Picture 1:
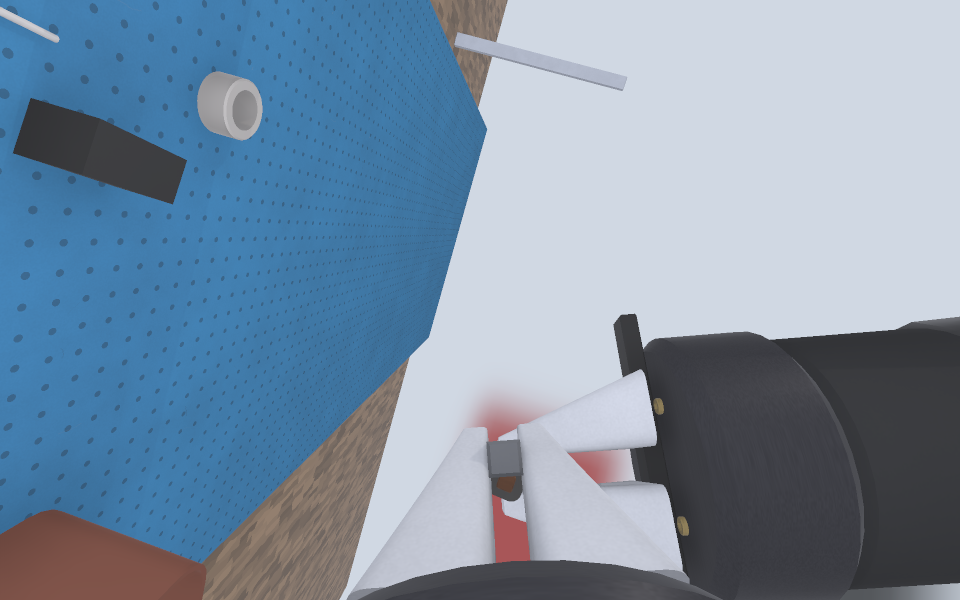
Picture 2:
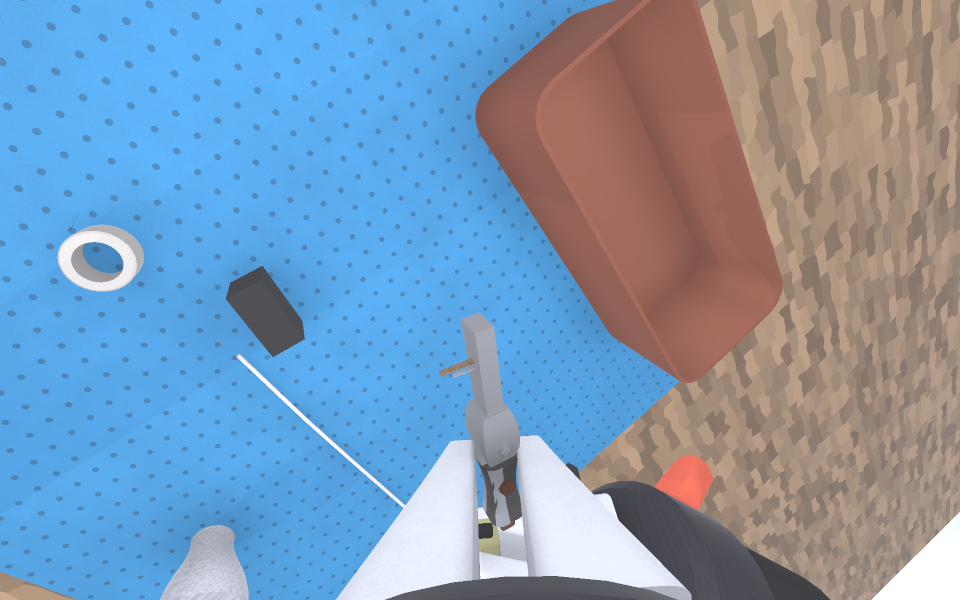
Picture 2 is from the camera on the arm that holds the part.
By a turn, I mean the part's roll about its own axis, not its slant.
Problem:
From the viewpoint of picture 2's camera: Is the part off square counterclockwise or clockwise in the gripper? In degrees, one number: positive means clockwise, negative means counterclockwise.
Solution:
-25
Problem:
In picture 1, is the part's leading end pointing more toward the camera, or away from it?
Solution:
Toward
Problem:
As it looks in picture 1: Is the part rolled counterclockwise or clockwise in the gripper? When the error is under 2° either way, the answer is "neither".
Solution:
Clockwise
